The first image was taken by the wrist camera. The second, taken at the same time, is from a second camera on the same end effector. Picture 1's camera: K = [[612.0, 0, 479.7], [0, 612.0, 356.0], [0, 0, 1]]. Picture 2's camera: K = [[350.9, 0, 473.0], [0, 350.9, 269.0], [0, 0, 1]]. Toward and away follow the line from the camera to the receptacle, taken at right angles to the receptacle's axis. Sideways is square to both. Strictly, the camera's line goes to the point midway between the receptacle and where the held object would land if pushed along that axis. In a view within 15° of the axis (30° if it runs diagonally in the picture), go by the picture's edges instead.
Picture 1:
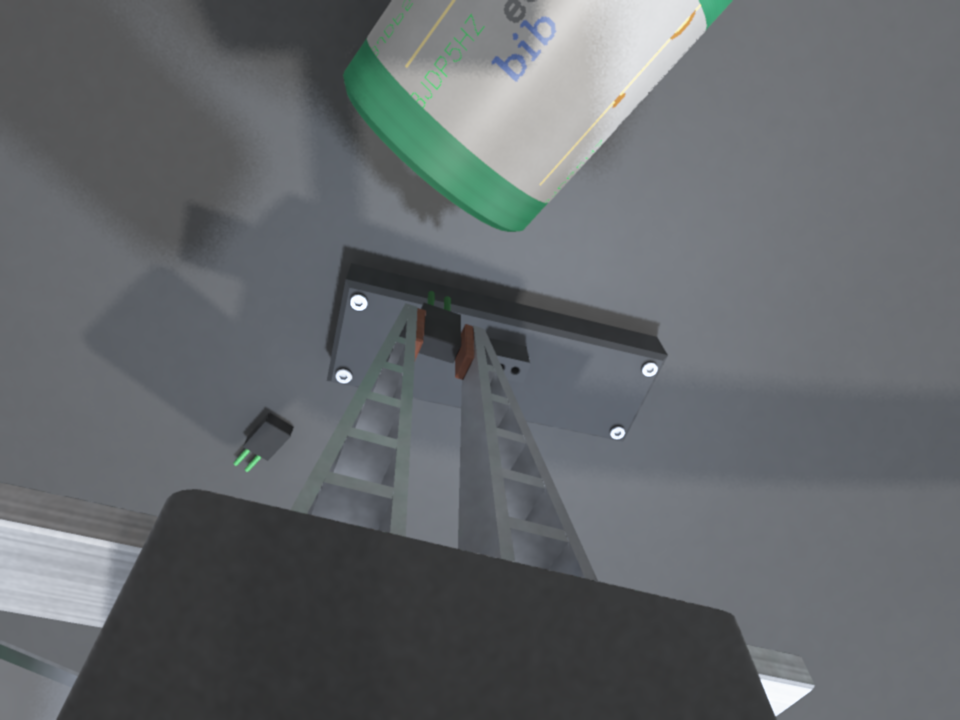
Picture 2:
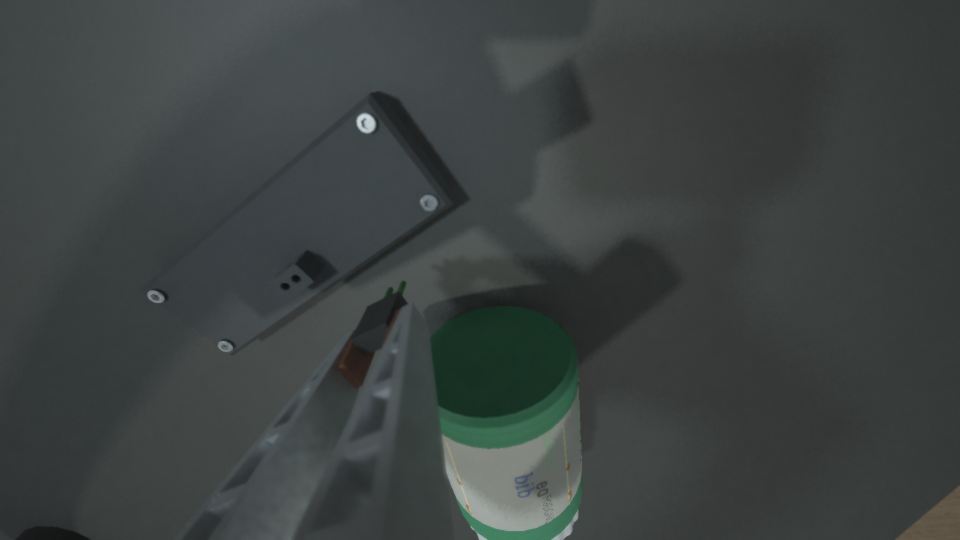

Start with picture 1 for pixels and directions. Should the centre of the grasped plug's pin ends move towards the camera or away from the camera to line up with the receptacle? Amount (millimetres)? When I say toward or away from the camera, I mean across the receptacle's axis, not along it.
Away, 29 mm
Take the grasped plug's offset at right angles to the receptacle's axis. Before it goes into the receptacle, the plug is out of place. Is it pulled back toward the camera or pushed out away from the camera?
Pulled back
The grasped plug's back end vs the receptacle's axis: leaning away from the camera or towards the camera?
Away
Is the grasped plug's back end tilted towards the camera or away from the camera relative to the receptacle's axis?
Away
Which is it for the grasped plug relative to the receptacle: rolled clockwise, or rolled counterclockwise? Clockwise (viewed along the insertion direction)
Clockwise
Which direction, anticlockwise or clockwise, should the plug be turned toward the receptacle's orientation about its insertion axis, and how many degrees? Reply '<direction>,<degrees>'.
anticlockwise,6
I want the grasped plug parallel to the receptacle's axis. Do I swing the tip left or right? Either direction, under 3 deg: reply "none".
none
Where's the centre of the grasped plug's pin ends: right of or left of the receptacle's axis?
Left
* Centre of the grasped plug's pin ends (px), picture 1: [439, 296]
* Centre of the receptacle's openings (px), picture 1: [507, 369]
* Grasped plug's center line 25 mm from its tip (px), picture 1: [437, 342]
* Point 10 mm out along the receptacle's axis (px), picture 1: [510, 386]
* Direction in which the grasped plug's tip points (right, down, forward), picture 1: [-0.04, -0.57, 0.82]
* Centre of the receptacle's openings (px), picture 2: [290, 283]
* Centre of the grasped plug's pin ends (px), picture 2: [396, 286]
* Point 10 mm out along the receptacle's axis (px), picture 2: [276, 300]
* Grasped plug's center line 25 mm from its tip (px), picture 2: [377, 333]
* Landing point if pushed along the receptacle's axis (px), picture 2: [397, 283]
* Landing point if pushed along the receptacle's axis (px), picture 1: [439, 294]
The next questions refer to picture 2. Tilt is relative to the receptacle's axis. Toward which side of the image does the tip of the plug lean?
Right
